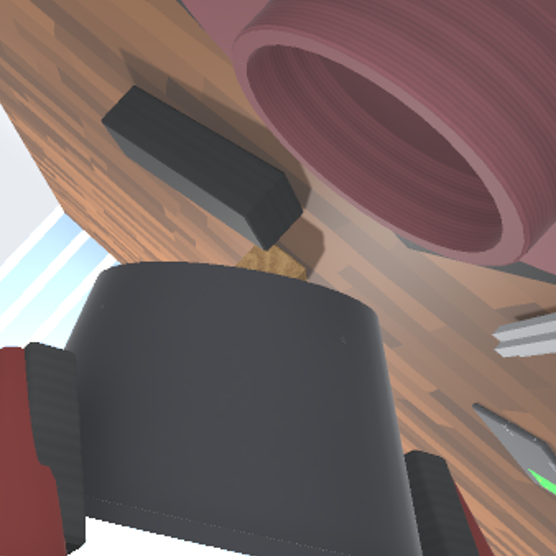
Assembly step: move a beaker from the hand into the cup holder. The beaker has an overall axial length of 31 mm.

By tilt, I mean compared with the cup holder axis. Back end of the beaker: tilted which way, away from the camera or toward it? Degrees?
Toward the camera, 9°
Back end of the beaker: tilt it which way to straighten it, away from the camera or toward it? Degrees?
Away from the camera, 9°
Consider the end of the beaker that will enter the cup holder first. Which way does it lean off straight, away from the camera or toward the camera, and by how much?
Away from the camera, 9°
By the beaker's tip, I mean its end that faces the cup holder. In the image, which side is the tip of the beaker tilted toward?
Left
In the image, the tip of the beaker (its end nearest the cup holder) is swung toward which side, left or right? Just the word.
left
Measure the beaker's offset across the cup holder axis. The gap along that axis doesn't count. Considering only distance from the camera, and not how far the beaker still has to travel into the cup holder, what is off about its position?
It is too far from the camera
